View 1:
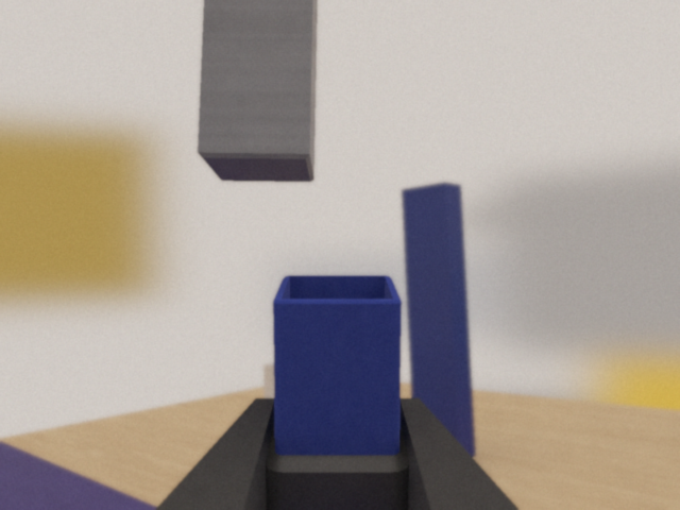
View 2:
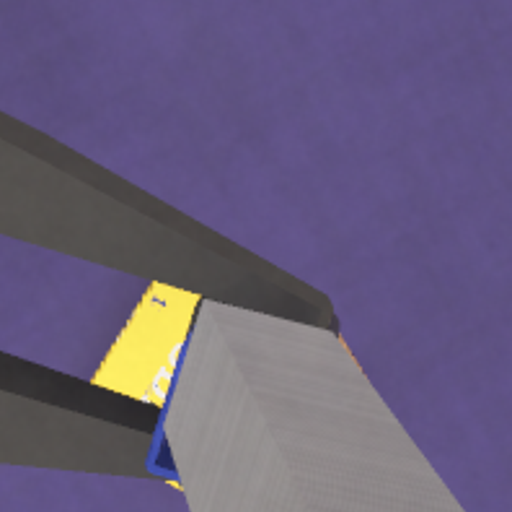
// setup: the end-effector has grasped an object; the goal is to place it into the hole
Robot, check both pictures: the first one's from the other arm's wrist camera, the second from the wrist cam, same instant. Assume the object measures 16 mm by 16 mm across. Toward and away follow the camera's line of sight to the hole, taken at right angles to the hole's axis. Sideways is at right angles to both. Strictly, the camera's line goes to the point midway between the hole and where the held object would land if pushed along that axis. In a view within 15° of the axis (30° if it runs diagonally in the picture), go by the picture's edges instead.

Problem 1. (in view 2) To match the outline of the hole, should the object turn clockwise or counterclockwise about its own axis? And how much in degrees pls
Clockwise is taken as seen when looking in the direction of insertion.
0.3 degrees counterclockwise

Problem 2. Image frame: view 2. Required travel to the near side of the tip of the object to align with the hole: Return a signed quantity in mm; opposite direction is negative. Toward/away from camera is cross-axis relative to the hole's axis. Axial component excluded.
-12

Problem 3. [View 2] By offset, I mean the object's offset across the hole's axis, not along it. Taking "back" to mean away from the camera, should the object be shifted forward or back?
back

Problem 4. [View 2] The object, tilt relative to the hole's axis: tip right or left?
Left

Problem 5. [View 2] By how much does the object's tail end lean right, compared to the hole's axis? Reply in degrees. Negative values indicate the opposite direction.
15.8
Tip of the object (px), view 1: (260, 171)
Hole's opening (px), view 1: (337, 286)
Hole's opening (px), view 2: (231, 426)
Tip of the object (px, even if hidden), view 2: (247, 376)
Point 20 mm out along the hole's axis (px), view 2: (213, 472)
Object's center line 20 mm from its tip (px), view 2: (278, 438)
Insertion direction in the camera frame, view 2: [-0.02, -0.17, 0.99]
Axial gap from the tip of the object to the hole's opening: 18 mm
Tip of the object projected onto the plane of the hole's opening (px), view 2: (260, 343)
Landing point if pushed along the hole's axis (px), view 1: (262, 286)

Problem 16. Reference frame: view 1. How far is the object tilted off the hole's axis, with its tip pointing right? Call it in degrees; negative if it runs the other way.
-1.8

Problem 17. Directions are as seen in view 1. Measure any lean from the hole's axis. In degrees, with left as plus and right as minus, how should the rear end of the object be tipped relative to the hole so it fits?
+1.8°

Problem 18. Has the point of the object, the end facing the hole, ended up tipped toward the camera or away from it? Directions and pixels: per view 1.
Toward the camera

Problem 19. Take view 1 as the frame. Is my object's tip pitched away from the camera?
No.
